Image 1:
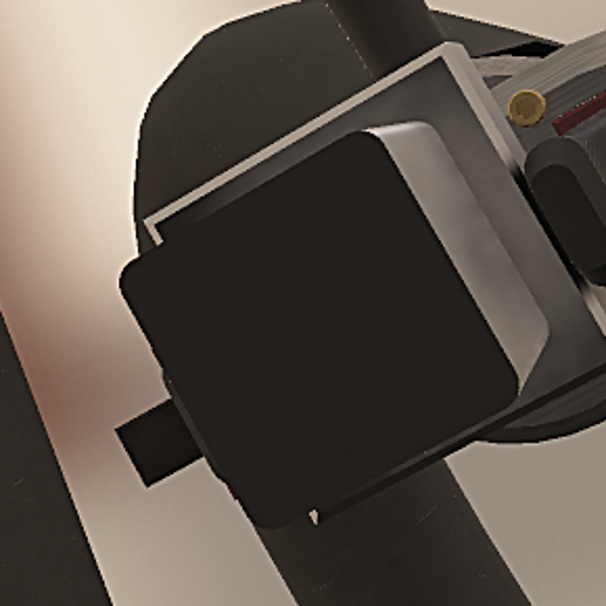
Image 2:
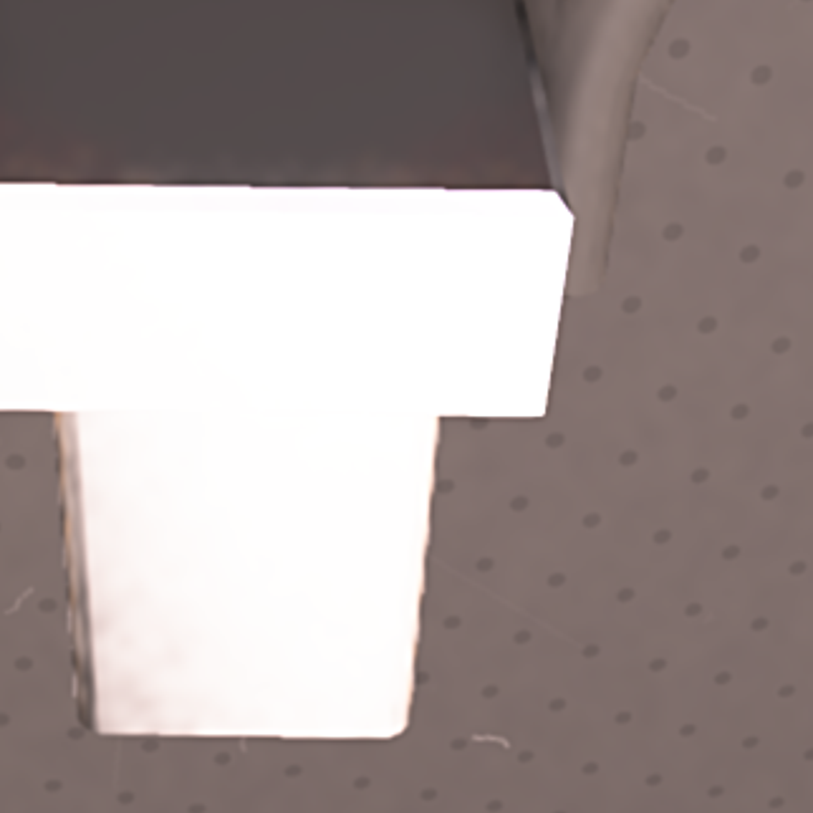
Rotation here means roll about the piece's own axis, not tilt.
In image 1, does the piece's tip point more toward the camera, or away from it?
toward
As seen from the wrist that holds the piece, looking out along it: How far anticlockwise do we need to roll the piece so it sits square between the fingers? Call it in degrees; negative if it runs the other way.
0
